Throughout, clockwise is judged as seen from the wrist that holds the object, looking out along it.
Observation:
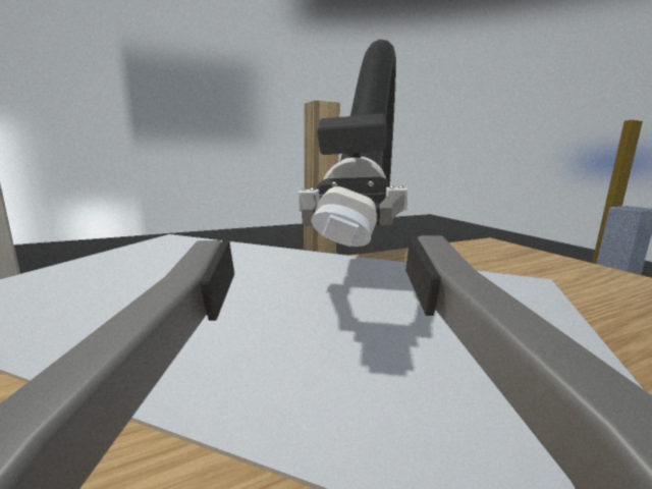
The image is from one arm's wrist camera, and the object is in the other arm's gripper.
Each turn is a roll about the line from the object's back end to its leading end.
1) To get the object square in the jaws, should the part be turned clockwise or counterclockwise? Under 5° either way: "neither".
clockwise
